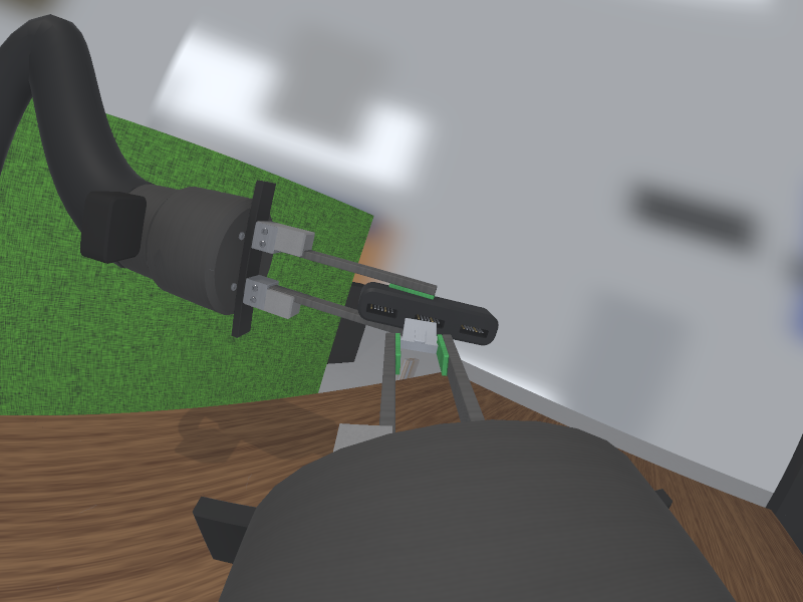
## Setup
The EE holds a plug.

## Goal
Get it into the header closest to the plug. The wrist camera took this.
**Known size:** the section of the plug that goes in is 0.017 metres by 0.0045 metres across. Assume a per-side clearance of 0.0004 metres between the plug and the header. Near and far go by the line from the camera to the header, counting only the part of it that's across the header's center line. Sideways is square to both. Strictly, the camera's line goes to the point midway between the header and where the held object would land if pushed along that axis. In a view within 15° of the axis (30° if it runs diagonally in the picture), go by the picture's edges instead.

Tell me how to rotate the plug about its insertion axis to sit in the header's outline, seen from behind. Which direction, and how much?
Clockwise, 6 degrees
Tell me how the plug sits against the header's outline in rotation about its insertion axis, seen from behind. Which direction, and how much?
Counterclockwise, 6 degrees
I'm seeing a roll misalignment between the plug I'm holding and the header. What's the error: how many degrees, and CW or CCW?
6° CCW
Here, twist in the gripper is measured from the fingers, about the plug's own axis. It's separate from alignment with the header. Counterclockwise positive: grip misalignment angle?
-6°
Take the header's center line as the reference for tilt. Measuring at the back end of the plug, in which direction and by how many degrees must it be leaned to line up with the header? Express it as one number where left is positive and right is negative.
-13°
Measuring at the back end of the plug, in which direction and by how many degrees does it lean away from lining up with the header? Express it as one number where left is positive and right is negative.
+13°
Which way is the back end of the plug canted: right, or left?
It's canted left.
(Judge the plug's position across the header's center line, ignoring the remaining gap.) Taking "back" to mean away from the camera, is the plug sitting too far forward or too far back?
too far forward
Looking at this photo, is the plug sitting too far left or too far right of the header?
It's sitting too far left.
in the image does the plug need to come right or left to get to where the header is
right
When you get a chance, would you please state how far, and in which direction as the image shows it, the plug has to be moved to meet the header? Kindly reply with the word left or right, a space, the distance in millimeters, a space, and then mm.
right 5.0 mm
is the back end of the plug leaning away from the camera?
yes
